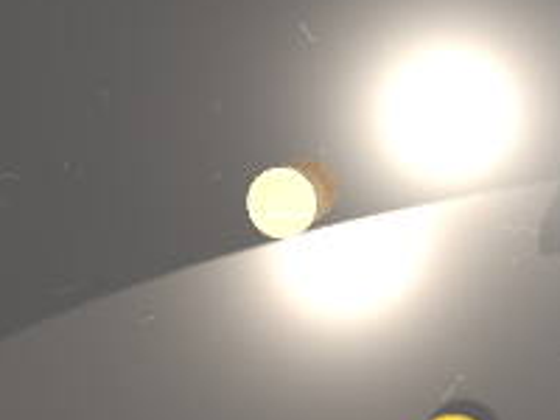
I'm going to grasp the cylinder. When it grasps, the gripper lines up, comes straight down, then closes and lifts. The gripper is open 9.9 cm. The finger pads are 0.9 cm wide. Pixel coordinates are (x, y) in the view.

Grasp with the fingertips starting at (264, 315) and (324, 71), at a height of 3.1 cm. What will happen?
It's held firmly, and lifts cleanly.
